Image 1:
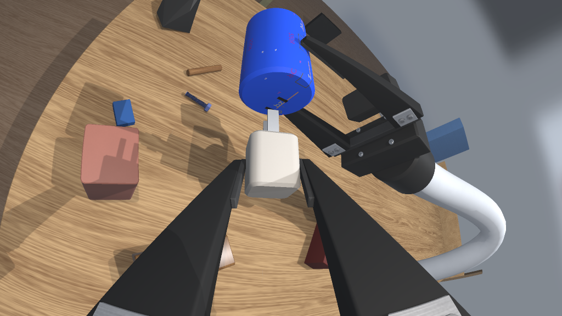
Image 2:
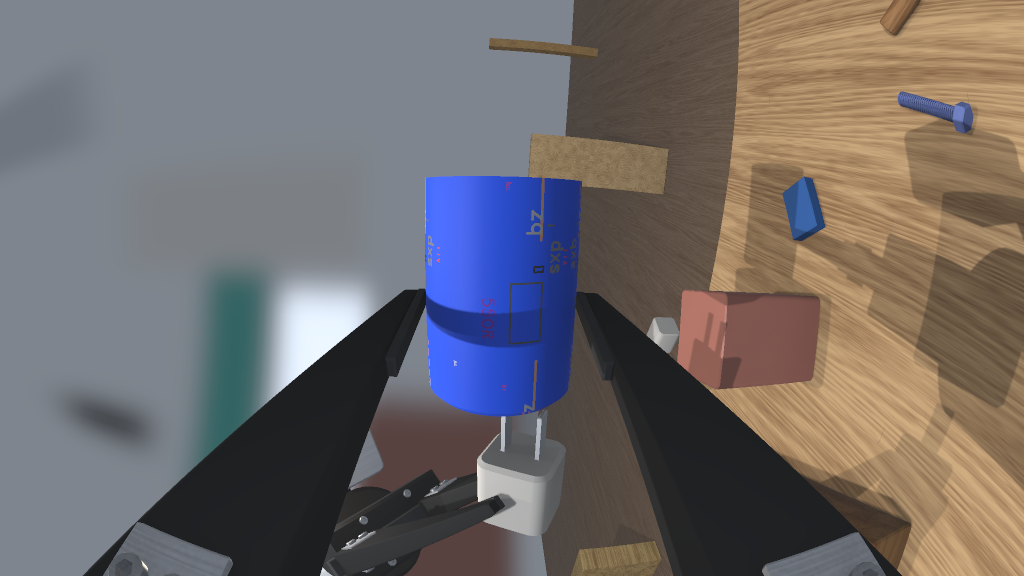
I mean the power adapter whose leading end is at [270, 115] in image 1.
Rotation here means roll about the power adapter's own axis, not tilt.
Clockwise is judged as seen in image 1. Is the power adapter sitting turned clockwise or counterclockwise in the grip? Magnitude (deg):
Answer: 13° clockwise

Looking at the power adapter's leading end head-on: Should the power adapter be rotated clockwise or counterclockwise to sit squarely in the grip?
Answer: Clockwise

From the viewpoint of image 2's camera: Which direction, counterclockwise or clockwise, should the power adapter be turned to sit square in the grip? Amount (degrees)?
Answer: 13° clockwise
